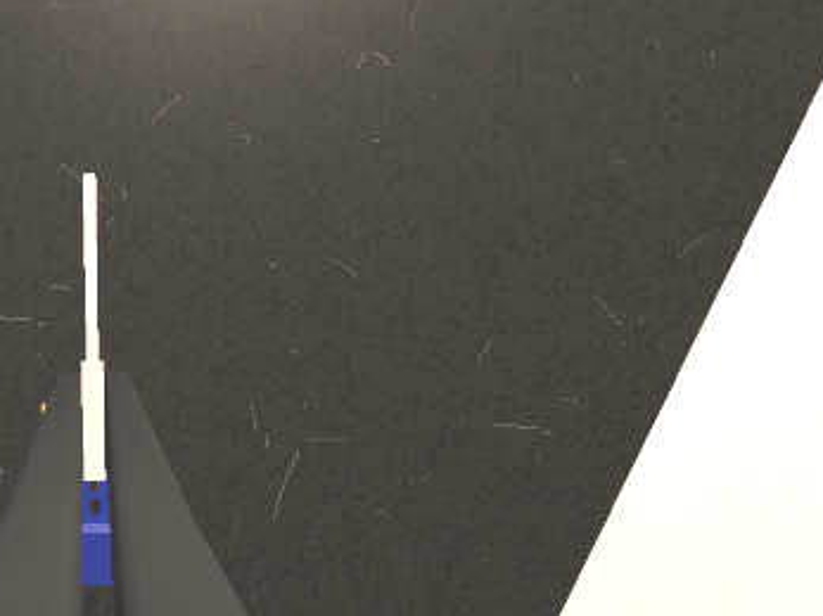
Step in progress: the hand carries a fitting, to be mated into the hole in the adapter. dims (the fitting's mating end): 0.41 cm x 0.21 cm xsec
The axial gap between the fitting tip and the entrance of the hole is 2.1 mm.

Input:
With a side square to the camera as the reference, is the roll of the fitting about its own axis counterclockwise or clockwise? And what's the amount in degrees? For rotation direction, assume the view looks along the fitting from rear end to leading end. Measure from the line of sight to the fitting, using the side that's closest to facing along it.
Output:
Can't tell exactly from this view: probably between 19.0 degrees clockwise and 21.0 degrees counterclockwise. I'd look again from closer, or from another side.

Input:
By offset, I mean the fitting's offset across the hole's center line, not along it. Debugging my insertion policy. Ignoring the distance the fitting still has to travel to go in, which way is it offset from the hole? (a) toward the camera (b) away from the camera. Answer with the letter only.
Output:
b

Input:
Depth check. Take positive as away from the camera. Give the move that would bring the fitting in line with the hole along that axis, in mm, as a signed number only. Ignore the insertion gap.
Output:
-3.5

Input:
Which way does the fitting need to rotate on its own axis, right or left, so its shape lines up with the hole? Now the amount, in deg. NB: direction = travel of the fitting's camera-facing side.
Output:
Can't tell exactly from this view: somewhere between 34.0 degrees left and 6.0 degrees right. I'd look again from closer, or from another side.

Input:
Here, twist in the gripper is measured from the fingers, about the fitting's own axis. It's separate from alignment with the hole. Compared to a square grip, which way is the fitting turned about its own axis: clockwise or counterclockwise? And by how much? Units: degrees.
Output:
Unclear from this view: probably between 21.0 degrees clockwise and 19.0 degrees counterclockwise. I'd look again from closer, or from another side.

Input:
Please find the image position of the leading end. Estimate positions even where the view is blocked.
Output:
(94, 486)

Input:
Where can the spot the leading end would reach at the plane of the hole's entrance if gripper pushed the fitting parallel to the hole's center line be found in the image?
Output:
(94, 494)

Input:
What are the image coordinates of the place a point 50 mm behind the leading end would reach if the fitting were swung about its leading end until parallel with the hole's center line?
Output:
(90, 276)
